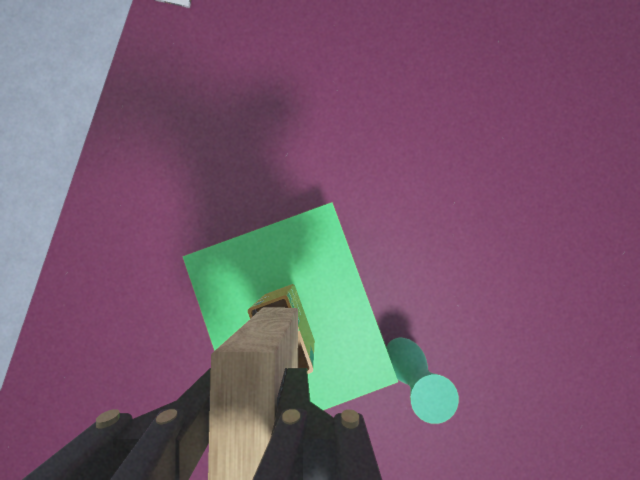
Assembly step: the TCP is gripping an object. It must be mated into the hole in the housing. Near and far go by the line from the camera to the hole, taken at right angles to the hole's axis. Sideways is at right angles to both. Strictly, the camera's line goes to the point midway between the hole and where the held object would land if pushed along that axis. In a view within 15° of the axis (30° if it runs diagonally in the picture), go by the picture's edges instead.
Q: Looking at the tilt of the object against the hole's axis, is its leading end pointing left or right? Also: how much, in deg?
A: right, 2.0°

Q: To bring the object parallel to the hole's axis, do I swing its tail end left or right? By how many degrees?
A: right, 2.0°

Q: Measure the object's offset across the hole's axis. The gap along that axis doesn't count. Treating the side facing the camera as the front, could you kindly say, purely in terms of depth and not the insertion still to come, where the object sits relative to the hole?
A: Behind it

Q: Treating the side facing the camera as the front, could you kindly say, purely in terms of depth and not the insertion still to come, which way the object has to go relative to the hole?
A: Toward the front

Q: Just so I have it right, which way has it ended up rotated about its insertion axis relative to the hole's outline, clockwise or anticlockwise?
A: Clockwise

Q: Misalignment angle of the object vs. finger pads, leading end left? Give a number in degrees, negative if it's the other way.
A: -1.8

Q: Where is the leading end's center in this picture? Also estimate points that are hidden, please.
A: [279, 346]

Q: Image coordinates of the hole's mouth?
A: [280, 340]

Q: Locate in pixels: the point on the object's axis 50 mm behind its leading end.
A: [248, 407]

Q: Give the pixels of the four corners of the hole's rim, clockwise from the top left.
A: [250, 310], [284, 298], [310, 369], [275, 382]

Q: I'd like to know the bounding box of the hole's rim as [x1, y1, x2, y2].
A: [250, 298, 310, 382]

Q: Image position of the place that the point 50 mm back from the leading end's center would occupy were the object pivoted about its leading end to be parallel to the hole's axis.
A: [253, 410]

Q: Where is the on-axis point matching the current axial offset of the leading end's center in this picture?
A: [278, 343]

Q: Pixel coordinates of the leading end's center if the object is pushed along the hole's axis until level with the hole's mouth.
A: [280, 342]
